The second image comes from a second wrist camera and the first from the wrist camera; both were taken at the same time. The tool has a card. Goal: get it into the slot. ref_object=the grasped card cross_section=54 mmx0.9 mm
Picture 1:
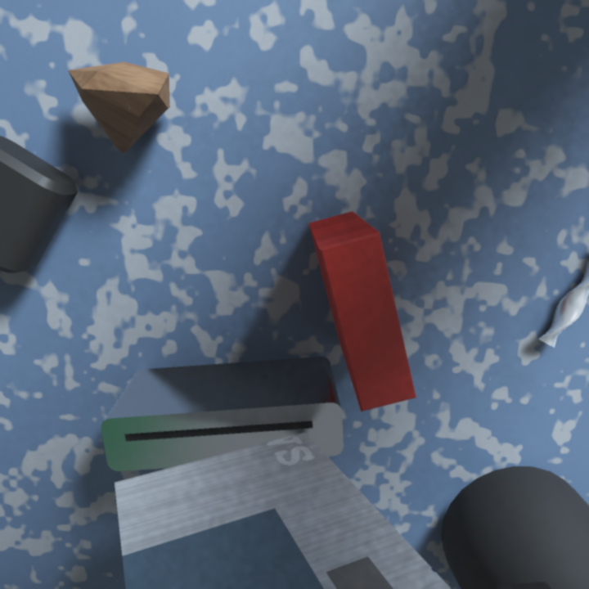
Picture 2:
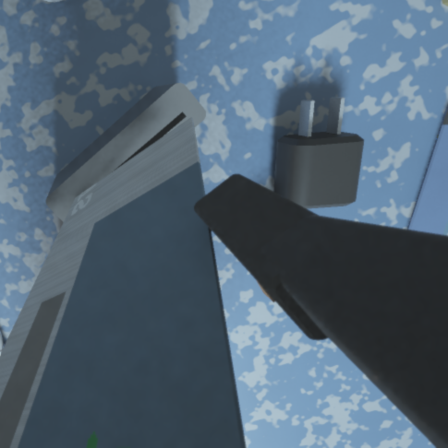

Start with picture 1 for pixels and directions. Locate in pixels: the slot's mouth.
(219, 431)
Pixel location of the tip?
(216, 456)
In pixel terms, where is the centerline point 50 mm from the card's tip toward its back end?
(277, 578)
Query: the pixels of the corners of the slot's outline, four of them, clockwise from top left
(124, 434), (312, 420), (312, 428), (125, 441)
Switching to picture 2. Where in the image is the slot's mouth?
(127, 162)
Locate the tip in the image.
(126, 163)
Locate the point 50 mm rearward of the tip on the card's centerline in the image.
(97, 268)
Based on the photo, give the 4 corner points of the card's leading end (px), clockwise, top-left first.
(77, 195), (187, 119), (189, 121), (79, 197)
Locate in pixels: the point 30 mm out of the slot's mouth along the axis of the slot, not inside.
(140, 184)
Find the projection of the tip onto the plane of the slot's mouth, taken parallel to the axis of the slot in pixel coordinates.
(123, 157)
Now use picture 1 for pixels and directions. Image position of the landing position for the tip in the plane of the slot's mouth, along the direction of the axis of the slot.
(220, 438)
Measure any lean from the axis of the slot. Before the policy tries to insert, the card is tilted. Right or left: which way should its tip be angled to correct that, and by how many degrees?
Right, 19 degrees
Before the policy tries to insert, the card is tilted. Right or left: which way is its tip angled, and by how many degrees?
Left, 19 degrees
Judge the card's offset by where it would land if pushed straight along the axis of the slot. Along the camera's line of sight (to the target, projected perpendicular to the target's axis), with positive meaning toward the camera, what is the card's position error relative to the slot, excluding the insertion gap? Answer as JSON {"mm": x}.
{"mm": -2.4}
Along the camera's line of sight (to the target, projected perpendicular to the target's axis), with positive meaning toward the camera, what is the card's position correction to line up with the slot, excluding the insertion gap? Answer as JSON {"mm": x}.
{"mm": 2.4}
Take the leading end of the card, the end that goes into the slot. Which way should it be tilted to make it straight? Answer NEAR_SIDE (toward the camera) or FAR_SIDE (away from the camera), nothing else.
NEAR_SIDE
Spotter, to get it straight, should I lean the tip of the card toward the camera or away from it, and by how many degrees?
Toward the camera, 9°
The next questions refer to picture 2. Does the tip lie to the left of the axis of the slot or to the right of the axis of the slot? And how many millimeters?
Left, 1.7 mm
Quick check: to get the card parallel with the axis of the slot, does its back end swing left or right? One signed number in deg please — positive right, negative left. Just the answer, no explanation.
13
